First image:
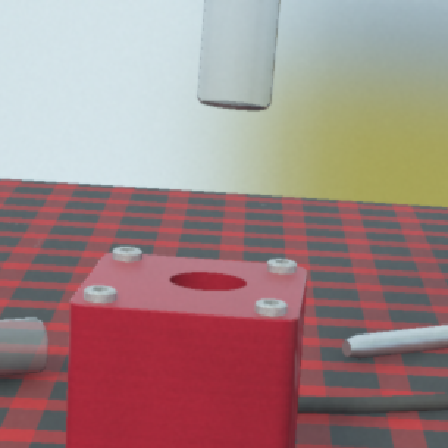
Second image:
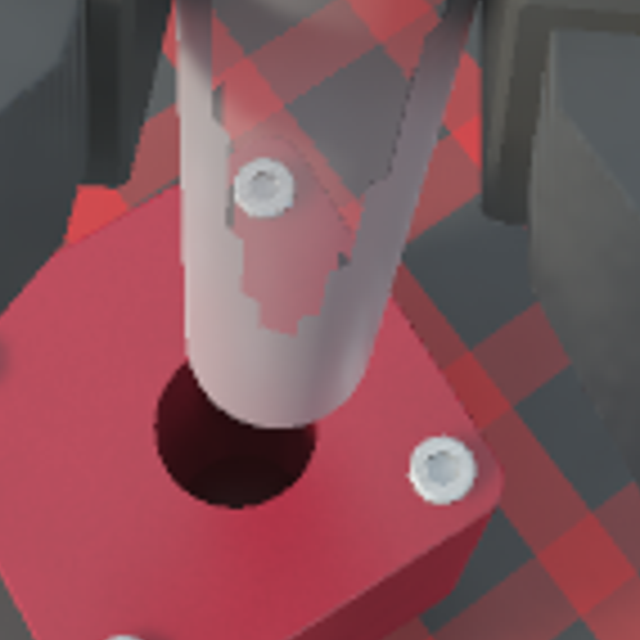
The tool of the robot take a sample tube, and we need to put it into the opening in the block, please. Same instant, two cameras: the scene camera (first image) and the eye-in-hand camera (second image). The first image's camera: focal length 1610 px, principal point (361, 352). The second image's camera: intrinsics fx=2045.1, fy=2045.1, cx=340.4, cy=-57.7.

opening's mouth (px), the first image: (208, 281)
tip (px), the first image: (233, 105)
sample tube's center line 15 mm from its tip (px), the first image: (239, 30)
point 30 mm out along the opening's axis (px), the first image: (215, 136)
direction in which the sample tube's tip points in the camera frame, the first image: [-0.10, 0.96, 0.26]
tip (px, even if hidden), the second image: (278, 337)
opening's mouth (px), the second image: (236, 424)
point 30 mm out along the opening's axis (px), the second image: (231, 344)
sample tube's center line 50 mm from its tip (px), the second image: (307, 124)
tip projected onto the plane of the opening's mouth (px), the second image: (277, 436)
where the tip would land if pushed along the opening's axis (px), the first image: (224, 279)

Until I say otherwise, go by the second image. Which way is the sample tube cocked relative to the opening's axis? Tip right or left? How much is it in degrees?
left, 2°

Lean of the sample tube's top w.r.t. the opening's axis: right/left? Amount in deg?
right, 2°

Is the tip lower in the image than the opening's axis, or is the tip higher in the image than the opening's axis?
lower

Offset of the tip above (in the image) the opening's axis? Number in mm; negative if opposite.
-1.1

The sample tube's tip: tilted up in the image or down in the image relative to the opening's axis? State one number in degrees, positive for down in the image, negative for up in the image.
-1

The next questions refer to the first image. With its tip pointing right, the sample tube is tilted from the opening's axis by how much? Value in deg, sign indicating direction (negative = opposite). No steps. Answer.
-2

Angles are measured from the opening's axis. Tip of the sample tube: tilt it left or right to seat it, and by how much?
Right by 2°
